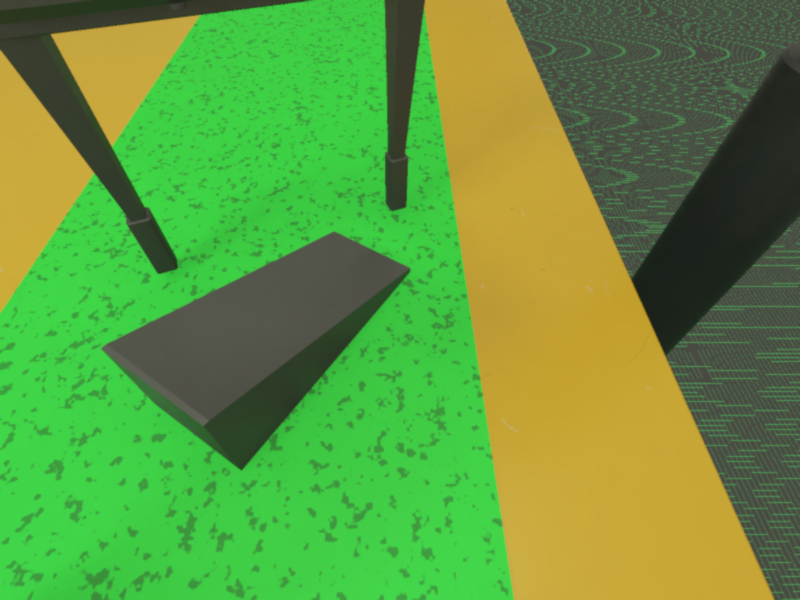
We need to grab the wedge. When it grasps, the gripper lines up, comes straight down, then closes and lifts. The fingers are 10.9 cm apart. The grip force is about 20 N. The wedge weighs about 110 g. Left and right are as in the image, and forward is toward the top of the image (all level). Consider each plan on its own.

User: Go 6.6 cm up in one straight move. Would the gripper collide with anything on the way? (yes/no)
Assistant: no

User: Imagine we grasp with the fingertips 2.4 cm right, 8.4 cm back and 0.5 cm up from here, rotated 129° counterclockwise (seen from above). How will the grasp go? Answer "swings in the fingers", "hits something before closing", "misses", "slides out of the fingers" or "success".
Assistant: success

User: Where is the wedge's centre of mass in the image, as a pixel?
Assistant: (264, 339)

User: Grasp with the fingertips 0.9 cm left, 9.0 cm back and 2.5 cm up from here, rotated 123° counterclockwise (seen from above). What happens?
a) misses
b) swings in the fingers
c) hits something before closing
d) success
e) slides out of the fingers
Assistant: d

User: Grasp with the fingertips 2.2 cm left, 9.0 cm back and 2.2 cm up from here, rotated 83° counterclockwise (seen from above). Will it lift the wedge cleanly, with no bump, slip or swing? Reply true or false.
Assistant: false

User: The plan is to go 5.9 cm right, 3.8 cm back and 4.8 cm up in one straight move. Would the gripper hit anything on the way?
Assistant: No.

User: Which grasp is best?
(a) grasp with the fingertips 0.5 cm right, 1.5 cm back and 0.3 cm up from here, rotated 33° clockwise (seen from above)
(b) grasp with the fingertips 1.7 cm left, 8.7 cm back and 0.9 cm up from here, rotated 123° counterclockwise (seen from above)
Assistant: (b)

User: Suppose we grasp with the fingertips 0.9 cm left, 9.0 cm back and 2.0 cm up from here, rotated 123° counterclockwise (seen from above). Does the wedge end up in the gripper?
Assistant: Yes.

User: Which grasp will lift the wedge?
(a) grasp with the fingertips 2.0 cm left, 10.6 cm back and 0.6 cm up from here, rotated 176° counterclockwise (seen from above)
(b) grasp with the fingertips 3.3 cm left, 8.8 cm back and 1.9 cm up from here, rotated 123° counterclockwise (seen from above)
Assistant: (b)

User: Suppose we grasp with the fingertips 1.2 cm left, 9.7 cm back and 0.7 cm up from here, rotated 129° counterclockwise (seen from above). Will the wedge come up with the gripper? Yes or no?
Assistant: Yes
